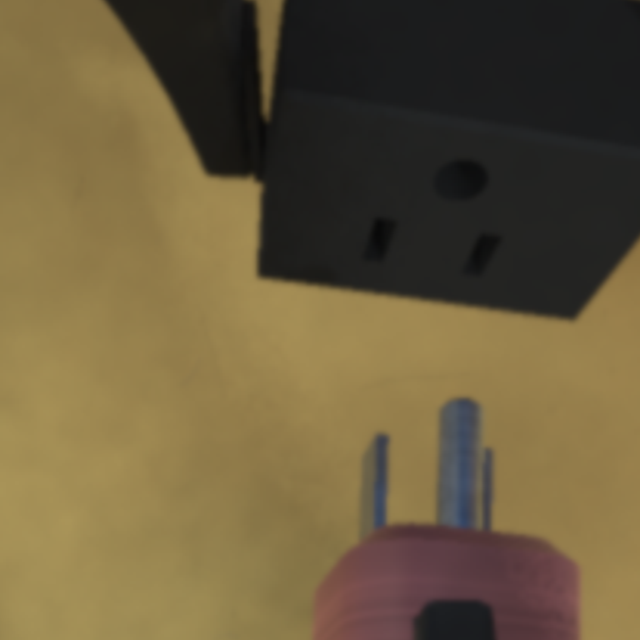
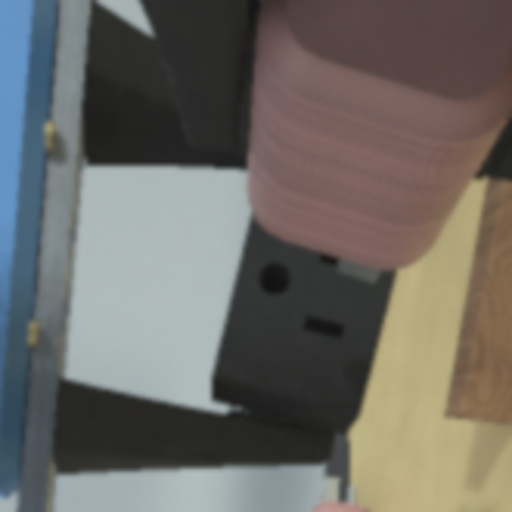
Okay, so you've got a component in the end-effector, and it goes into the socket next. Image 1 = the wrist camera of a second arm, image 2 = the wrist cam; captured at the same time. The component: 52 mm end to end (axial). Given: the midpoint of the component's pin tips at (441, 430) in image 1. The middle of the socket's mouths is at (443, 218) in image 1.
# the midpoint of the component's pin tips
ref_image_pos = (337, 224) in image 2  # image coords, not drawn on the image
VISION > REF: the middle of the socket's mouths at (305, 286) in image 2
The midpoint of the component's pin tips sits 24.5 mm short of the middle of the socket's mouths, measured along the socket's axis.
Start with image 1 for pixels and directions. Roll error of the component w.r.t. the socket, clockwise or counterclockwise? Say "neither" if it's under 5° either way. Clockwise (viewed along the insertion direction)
neither
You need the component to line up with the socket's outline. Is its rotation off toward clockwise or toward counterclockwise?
It's off toward clockwise.
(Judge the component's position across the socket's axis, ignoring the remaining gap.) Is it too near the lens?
No
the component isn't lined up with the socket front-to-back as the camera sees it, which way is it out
back, away from the camera
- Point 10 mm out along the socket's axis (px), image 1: (442, 299)
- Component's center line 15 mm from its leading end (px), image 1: (438, 558)
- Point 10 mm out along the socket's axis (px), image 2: (311, 264)
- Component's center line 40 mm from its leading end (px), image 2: (388, 58)
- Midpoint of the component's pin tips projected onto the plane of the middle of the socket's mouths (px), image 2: (319, 284)
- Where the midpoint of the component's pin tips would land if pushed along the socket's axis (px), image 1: (445, 233)
